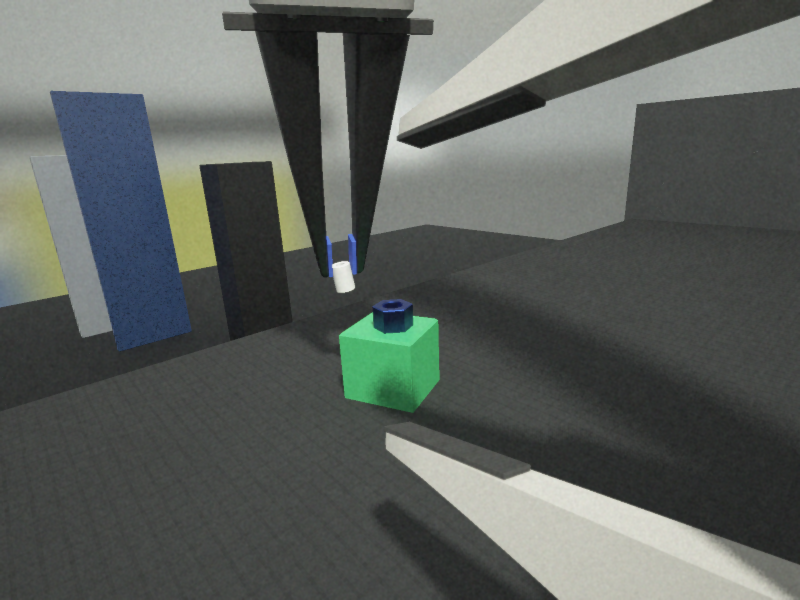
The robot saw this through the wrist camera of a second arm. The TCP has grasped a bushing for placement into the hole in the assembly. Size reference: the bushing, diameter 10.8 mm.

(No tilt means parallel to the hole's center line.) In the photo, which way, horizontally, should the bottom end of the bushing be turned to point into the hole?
Left

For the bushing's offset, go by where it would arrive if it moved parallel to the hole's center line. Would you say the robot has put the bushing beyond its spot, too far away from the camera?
Yes

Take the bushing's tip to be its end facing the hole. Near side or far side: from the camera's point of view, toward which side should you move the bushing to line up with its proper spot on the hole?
Near side

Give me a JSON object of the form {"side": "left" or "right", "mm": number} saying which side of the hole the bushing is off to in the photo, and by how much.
{"side": "left", "mm": 25.3}
